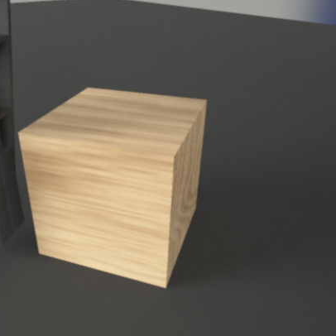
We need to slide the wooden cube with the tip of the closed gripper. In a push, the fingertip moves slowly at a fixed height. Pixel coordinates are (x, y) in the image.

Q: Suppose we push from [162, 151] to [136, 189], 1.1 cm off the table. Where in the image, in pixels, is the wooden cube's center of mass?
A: [122, 176]

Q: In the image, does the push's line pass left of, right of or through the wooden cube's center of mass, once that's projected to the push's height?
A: Through it

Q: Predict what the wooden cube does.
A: It slides along with almost no turn.
